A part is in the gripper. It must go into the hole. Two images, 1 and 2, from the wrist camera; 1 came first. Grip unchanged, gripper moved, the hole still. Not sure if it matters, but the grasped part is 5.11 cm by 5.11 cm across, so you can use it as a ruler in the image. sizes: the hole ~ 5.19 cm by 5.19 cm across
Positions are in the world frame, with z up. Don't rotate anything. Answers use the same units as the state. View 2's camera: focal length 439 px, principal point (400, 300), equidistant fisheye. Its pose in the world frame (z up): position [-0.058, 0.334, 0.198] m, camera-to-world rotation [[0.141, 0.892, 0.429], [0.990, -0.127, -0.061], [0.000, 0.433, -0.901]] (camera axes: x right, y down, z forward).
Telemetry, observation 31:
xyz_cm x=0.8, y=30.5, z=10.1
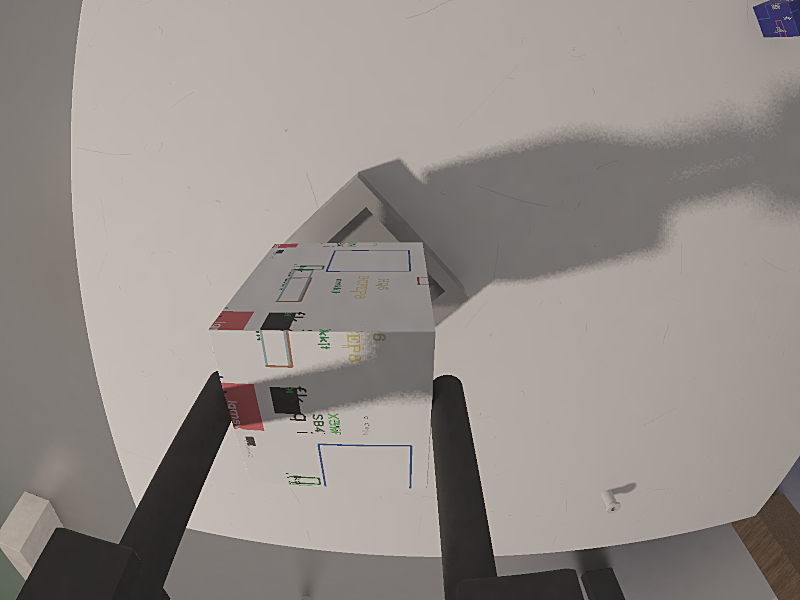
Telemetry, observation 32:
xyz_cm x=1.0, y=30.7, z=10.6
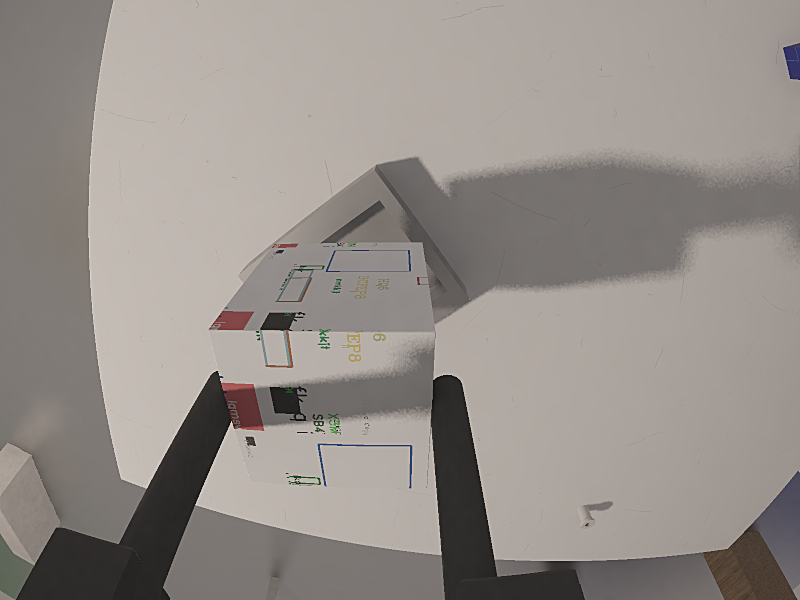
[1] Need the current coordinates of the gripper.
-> x=1.0, y=30.7, z=10.6

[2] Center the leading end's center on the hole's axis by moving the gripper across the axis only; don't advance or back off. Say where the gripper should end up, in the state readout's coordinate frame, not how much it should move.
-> x=1.5, y=31.0, z=10.6

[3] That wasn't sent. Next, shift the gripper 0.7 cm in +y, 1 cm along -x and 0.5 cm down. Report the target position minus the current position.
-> x=-1.0, y=0.7, z=-0.5

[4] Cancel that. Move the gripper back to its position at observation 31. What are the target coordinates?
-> x=0.8, y=30.5, z=10.1
